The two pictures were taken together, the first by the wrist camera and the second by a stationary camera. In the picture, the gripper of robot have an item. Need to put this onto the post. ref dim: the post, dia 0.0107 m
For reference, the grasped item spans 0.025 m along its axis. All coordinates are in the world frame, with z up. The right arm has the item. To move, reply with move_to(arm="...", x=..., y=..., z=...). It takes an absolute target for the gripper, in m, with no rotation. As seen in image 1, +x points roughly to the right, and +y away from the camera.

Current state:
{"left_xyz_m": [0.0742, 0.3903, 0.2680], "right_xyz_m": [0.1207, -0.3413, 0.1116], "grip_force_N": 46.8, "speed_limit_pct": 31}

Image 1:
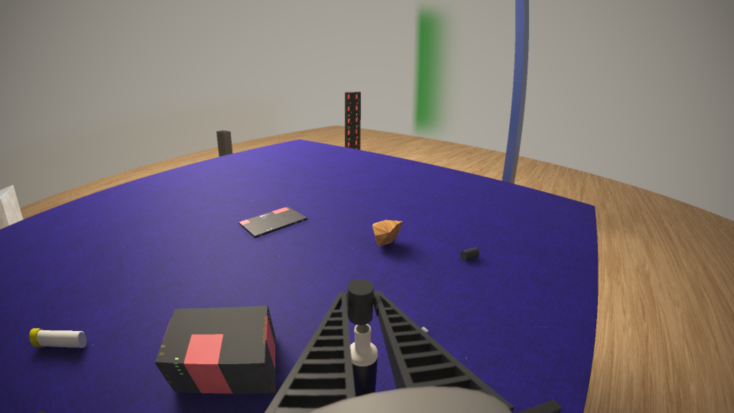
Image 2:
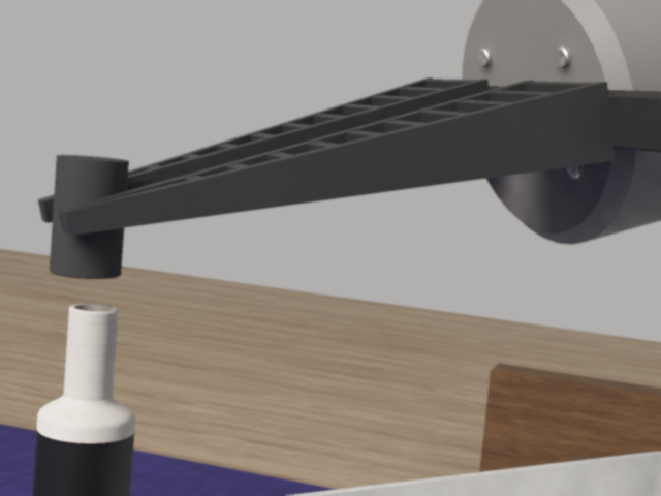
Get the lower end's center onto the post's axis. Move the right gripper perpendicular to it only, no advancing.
move_to(arm="right", x=0.1221, y=-0.3441, z=0.1116)
